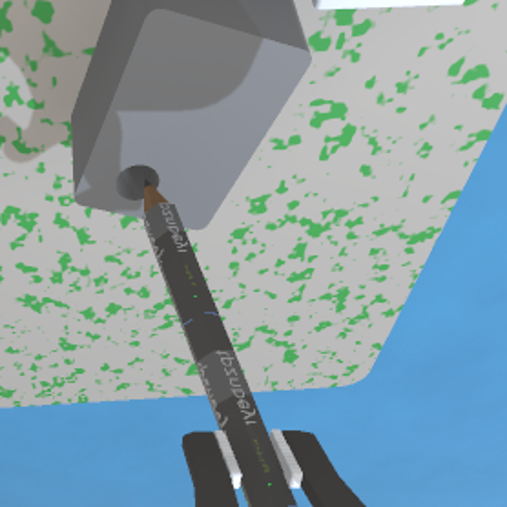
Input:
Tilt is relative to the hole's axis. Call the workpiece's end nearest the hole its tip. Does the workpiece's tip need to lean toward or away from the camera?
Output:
It needs to lean away from the camera.
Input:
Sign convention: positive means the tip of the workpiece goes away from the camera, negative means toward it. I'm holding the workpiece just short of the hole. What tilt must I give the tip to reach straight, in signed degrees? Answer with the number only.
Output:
2.4
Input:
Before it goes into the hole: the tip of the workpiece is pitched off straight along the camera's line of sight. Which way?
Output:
Toward the lens
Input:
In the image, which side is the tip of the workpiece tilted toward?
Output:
Left
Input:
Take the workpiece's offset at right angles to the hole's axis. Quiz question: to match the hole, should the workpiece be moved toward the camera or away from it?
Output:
Away from it
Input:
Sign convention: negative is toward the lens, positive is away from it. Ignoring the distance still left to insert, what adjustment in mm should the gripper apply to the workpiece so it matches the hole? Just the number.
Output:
2
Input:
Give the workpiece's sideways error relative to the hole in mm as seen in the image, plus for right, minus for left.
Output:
+2 mm
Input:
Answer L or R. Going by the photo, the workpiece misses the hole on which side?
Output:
R
